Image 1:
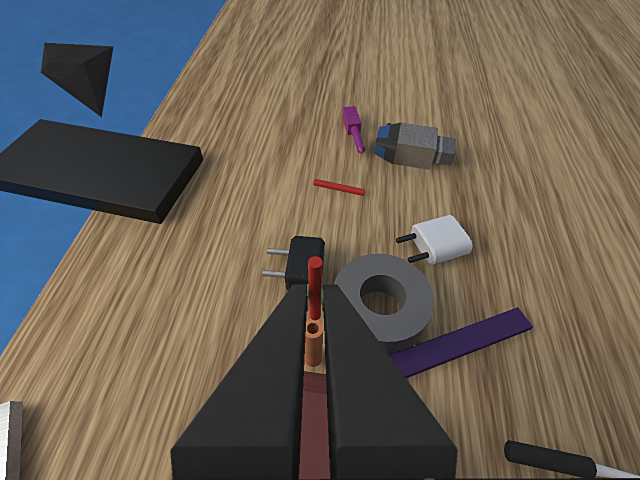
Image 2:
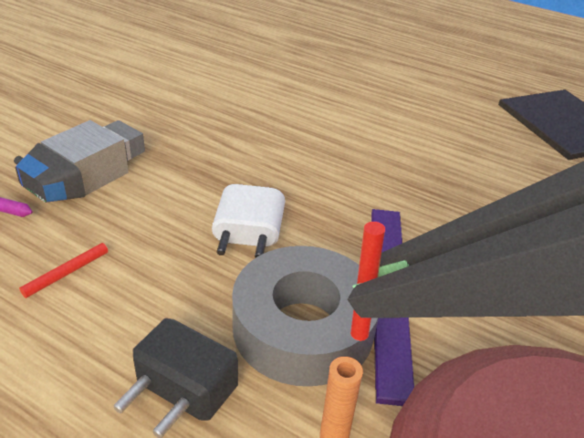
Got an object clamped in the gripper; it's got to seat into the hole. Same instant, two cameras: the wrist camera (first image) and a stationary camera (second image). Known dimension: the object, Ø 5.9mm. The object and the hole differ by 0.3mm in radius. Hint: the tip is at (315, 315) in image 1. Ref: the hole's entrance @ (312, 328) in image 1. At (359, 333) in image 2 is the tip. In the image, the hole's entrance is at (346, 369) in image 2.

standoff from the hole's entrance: 18.9 mm
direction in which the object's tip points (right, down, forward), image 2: [-0.03, 0.78, 0.62]
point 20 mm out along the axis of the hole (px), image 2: (353, 331)
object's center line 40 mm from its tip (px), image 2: (373, 239)
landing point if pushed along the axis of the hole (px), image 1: (315, 331)
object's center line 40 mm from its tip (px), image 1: (315, 268)
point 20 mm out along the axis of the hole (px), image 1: (312, 310)
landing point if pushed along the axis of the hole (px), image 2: (352, 369)
